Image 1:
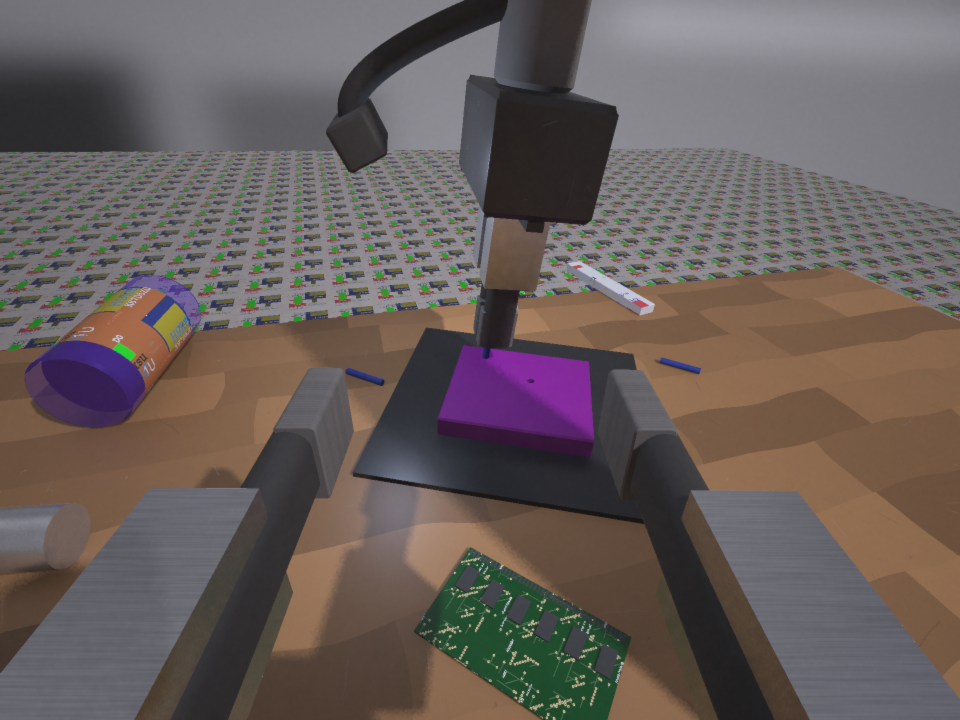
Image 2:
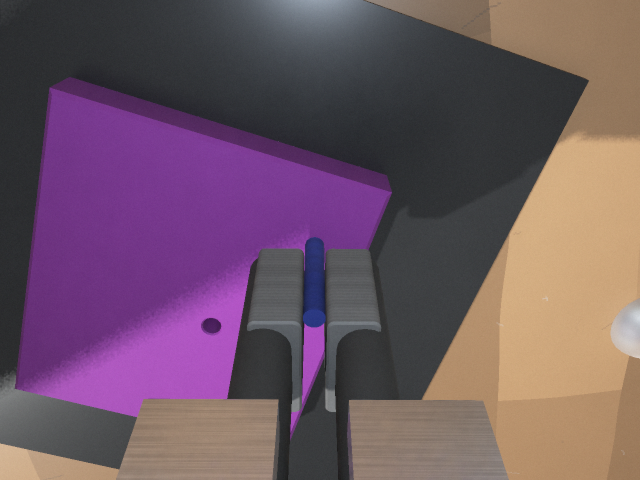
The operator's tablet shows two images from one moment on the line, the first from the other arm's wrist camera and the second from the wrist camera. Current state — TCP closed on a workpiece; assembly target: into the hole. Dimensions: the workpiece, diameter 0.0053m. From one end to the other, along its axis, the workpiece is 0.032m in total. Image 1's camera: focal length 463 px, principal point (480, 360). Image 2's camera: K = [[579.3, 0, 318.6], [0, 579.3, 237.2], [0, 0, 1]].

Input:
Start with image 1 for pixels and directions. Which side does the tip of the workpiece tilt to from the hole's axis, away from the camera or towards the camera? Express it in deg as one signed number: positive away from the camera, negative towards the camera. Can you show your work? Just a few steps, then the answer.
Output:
Tip at (485, 356)
10 mm back along its center line: (487, 346)
If it were straight, that would be at (486, 346)
The difference has a component of 0.1 px away from the camera
At about 0.72 px/mm, that's 0.1 / 0.72 = 0.1 mm
Its tail end leans asin(0.1 / 10) = 1° that way, so its tip points towards the camera
So: -1
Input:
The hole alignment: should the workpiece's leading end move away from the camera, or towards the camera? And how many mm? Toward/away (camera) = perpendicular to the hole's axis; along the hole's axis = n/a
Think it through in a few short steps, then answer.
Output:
Image 1: tip at (485, 356), hole at (530, 380)
Image 2: tip at (314, 245), hole at (211, 326)
Let g be the gap along the axis, d the offset away from image 1's camera, and s the offset to the right in image 1
s ≈ -35.1 mm
In image 1 it looks 12.9 mm out along the axis: 0.8 g + 0.59 d + 0.04 s = 12.9
In image 2 it looks 21.2 mm across the axis (right is positive): 1.0 d + 0.03 s = 21.2
Solving: g = 1.5 mm, d = 22.3 mm
So: 22.3 mm towards
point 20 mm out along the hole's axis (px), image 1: (533, 357)
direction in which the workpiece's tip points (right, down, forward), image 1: [-0.11, 0.82, 0.56]
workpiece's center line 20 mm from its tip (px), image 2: (314, 287)
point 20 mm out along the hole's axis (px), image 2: (199, 370)
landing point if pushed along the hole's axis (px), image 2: (314, 243)
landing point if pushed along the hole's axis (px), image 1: (485, 358)
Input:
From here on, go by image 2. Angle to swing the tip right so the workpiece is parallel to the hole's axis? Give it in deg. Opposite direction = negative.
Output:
+1
